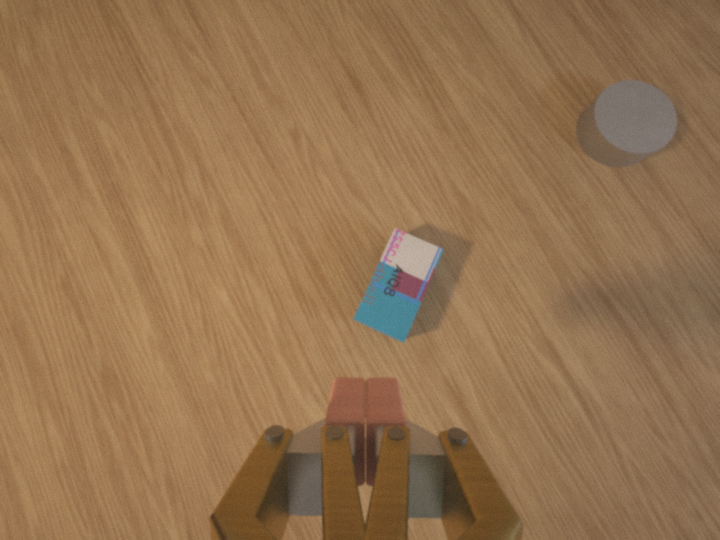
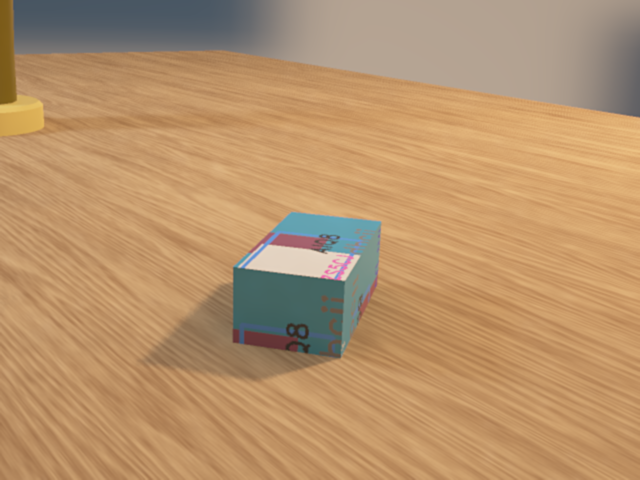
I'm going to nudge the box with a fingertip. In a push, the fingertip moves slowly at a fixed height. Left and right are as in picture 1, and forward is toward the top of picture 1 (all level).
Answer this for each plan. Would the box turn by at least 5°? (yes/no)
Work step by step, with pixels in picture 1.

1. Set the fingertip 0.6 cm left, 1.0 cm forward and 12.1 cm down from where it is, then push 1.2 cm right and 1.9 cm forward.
Center of mass: (397, 286)
Path: (357, 348) to (374, 321)
The line of the push goes through the center of mass.
That leaves almost no lever to turn it.
Answer: no
